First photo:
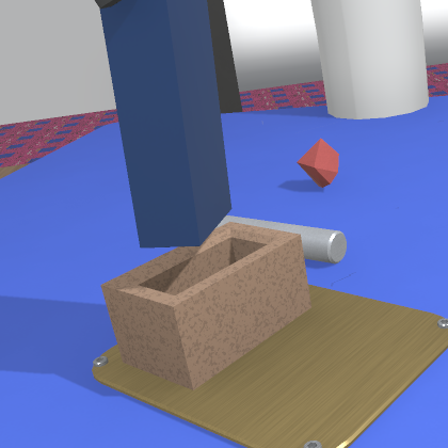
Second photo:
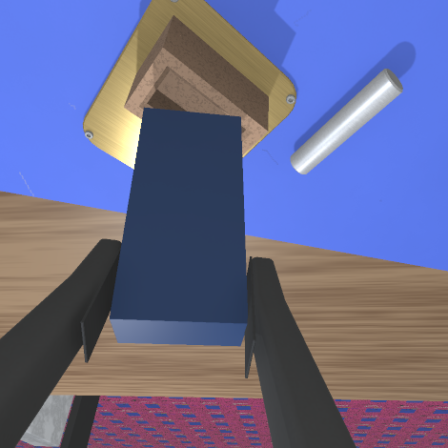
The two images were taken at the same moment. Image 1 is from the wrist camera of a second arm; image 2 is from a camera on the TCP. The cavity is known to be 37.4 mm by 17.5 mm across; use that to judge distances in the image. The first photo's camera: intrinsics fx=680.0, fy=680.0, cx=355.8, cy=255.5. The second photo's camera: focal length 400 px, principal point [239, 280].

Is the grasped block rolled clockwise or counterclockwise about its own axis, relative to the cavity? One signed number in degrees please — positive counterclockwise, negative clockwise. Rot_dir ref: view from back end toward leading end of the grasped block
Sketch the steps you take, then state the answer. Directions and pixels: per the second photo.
Across its leading end, its midline runs from [145, 125] to [238, 134]
Matched to the cavity, that would run from [151, 103] to [228, 152]
So it's rolled about 33° counterclockwise
Answer: +33
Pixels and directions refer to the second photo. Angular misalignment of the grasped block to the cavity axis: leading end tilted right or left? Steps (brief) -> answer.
Leading end at [192, 129]
50 mm back along its center line: [186, 232]
If it were straight, that would be at [173, 226]
The difference has a component of 13.6 px right
At about 3.17 px/mm, that's 13.6 / 3.17 = 4.3 mm
Its back end leans asin(4.3 / 50) = 5° that way, so its leading end points left
Answer: left
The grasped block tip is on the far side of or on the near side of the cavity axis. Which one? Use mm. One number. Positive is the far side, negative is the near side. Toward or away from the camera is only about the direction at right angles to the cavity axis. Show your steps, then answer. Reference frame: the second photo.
The second photo: leading end at [192, 129], cavity at [197, 119]
The first photo: leading end at [189, 227], cavity at [205, 258]
Let g be the gap along the axis, d the offset away from the second photo's camera, and s the offset to the right in the second photo
s ≈ -1.0 mm
In the second photo it looks 4.1 mm out along the axis: 0.57 g + 0.82 d = 4.1
In the first photo it looks 9.6 mm out along the axis: 0.93 g - 0.17 d + 0.33 s = 9.6
Solving: g = 10.3 mm, d = -2.1 mm
Answer: -2.1
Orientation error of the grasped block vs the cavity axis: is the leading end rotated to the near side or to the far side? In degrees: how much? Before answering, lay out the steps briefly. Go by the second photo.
If it were straight, the grasped block would be seen about 36° from end-on
It's seen about 38° from end-on
Its back end leans 38 - 36 = 2° to the far side, so its leading end points to the near side
Answer: 2° to the near side
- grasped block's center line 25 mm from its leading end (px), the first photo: [177, 139]
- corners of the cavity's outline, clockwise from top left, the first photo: [134, 279], [229, 231], [270, 239], [175, 291]
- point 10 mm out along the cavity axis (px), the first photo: [198, 226]
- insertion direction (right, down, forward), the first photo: [0.11, 0.91, 0.40]
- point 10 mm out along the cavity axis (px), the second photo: [194, 134]
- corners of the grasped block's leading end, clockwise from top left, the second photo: [143, 107], [241, 116], [236, 150], [147, 142]
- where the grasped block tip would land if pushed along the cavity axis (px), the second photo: [195, 114]
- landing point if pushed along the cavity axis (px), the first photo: [197, 259]
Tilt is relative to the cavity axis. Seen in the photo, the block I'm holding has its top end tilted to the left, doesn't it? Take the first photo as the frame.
No
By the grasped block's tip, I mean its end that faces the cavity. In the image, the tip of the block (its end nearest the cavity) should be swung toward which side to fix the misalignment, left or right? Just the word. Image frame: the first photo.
right
